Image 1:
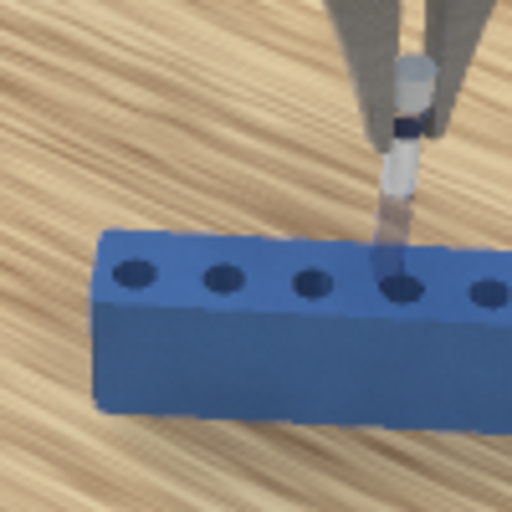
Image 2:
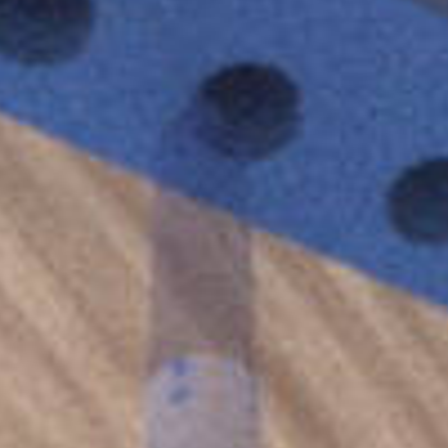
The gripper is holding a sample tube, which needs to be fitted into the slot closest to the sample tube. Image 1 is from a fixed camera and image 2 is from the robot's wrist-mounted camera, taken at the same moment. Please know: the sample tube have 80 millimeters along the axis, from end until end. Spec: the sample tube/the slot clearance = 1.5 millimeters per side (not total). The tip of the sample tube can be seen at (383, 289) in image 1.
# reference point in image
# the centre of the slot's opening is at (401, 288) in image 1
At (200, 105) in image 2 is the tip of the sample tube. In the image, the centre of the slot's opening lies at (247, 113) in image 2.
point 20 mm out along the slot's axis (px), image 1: (405, 232)
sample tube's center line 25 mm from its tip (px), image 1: (393, 224)
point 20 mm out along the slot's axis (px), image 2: (253, 222)
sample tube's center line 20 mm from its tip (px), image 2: (201, 233)
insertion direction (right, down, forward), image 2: [0.00, -0.59, 0.81]
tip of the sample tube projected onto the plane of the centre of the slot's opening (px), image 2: (200, 102)
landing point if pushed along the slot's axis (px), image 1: (383, 290)
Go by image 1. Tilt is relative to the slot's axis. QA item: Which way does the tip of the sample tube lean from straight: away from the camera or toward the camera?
The tip leans 5° away from the camera.
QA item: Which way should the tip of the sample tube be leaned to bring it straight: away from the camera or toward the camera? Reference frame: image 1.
The tip should be leaned 5° toward the camera.
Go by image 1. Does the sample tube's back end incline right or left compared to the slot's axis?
right
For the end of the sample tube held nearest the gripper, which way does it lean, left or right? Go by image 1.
right
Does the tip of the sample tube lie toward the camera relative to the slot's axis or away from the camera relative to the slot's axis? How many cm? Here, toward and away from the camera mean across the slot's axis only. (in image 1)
0.1 cm toward
